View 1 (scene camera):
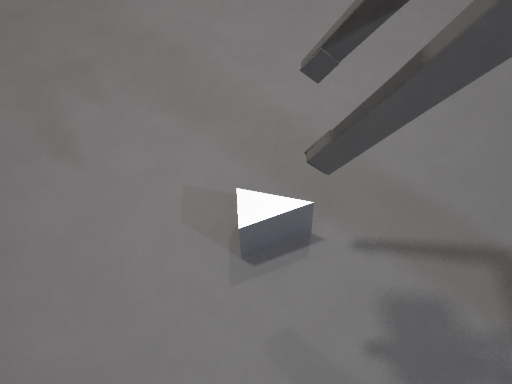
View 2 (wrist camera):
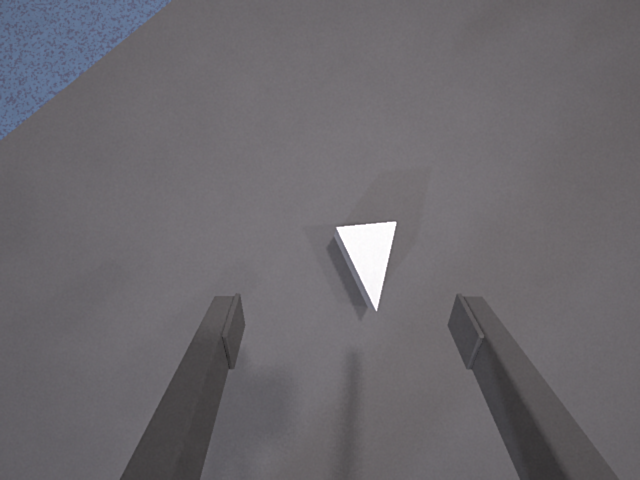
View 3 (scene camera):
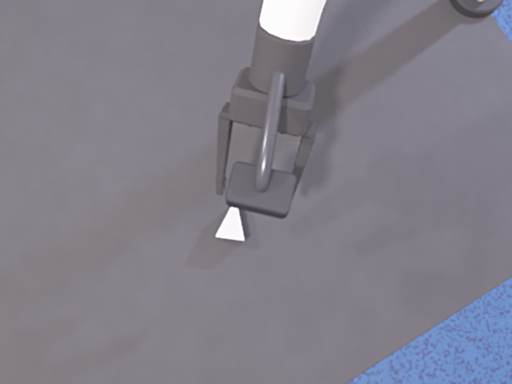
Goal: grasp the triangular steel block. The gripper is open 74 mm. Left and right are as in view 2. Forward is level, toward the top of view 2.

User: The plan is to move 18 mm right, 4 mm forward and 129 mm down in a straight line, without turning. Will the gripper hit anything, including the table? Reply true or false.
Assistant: false
